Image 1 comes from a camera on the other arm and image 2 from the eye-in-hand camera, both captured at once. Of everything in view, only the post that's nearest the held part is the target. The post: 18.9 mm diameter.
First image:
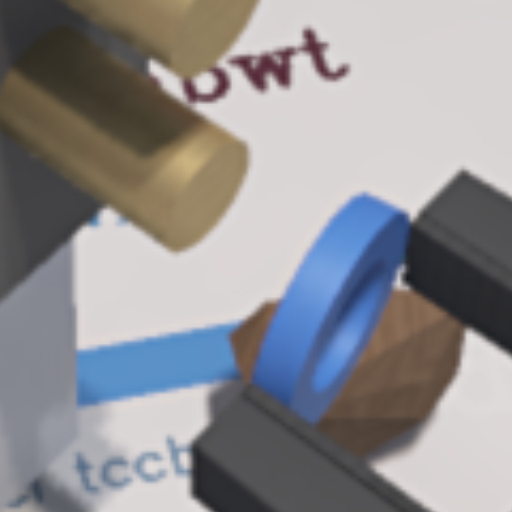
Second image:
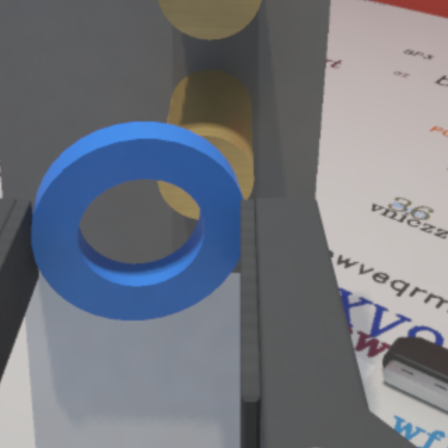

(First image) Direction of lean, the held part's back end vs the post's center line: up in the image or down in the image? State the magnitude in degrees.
Up, 8 degrees
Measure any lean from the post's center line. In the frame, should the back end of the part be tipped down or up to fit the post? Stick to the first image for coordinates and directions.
down
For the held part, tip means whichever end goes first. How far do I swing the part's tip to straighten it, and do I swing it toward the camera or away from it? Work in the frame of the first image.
5°, away from the camera
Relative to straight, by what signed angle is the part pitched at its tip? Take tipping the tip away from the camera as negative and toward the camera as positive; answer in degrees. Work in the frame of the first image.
+5°
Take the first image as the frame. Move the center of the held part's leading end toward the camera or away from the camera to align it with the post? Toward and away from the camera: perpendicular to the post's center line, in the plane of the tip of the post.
Away
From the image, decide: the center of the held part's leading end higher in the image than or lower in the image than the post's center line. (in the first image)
Lower
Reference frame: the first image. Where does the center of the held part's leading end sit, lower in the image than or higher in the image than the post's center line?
Lower
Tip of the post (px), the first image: (208,197)
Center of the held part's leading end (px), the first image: (310,305)
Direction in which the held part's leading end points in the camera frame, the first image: [-0.83, -0.43, 0.35]
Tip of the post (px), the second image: (205,178)
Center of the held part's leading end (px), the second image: (139,213)
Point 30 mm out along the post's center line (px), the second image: (198,273)
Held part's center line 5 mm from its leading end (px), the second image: (141,230)
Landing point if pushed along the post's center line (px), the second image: (154,140)
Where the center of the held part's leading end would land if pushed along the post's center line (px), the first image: (164,204)
